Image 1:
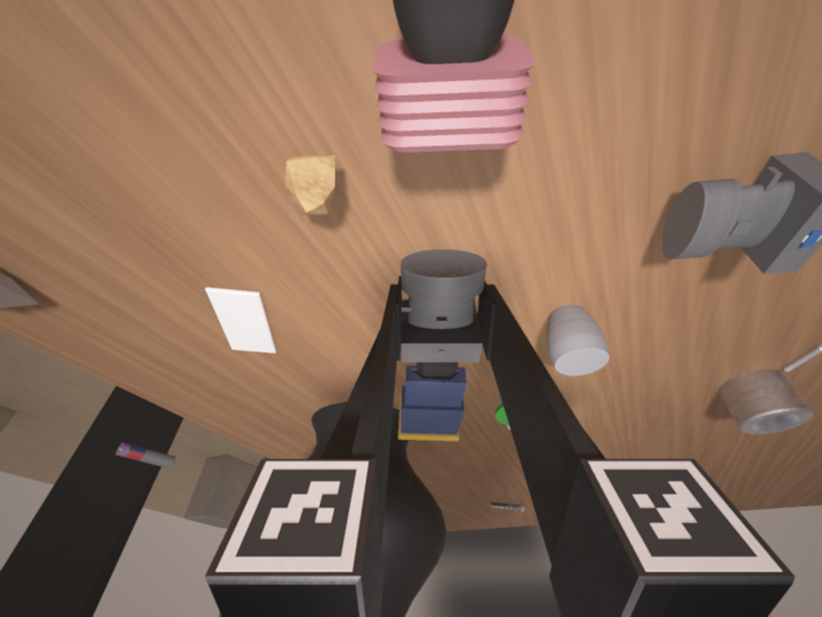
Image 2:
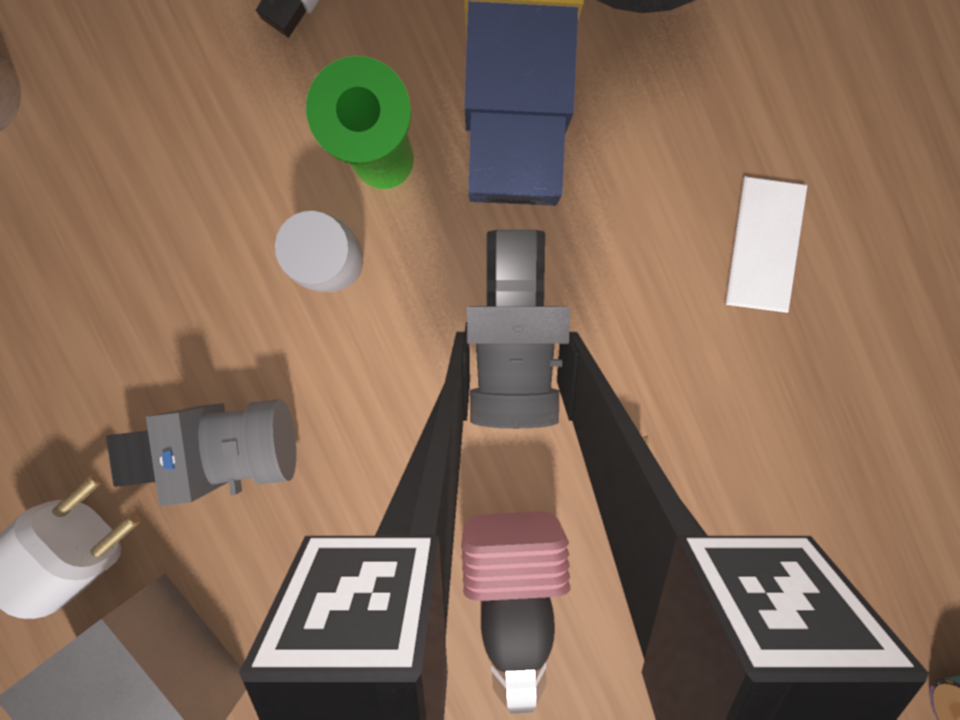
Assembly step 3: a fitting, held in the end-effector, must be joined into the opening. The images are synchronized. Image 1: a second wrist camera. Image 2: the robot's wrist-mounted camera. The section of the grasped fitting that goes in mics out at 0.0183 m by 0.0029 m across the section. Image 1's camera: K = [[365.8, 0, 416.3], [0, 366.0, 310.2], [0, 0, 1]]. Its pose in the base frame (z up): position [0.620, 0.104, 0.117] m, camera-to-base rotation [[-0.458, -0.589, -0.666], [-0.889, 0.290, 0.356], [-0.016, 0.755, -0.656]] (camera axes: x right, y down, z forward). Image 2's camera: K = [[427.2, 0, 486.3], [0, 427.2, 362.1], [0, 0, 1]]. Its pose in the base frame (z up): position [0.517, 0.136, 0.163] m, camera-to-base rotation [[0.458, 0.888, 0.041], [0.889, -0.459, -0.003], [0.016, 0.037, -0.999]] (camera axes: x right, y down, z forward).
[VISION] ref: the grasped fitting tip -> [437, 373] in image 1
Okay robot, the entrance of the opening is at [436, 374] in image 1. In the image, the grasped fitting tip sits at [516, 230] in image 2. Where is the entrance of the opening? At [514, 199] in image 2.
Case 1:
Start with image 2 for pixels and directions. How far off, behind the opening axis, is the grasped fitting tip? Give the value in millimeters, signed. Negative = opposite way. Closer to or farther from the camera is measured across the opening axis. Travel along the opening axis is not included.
-6
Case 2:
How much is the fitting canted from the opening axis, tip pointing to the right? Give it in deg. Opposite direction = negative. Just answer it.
-2
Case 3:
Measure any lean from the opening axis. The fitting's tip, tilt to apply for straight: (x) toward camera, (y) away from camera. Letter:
y
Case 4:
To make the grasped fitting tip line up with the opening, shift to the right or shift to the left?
left
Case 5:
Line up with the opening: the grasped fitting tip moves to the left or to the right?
left
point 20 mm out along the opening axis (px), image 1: [439, 350]
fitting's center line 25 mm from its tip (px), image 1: [439, 335]
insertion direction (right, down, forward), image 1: [-0.04, 0.65, 0.75]
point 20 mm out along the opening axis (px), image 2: [511, 262]
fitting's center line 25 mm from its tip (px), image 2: [515, 312]
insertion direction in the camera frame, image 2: [0.04, -1.00, -0.04]
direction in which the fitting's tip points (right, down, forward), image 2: [0.00, -0.99, -0.14]
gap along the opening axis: 12 mm
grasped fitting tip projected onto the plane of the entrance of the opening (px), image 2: [517, 192]
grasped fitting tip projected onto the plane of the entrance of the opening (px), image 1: [435, 386]
